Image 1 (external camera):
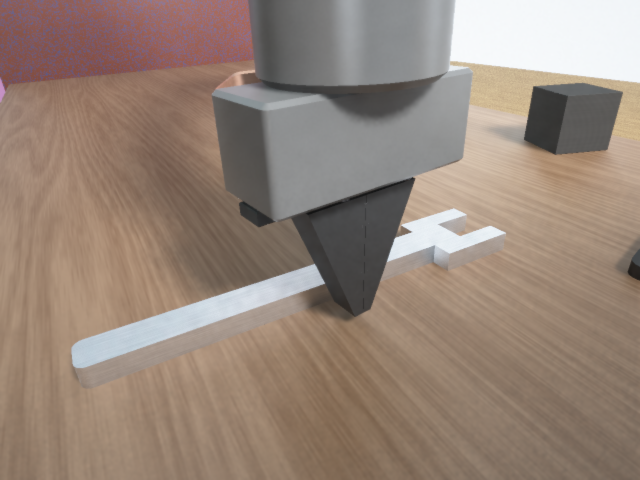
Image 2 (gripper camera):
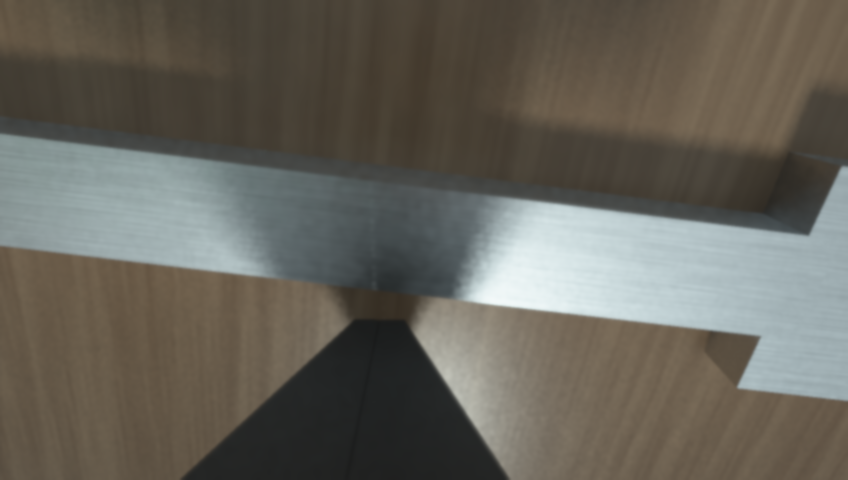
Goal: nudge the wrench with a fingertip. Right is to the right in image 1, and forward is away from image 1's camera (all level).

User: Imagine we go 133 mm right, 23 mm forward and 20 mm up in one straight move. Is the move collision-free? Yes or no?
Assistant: Yes
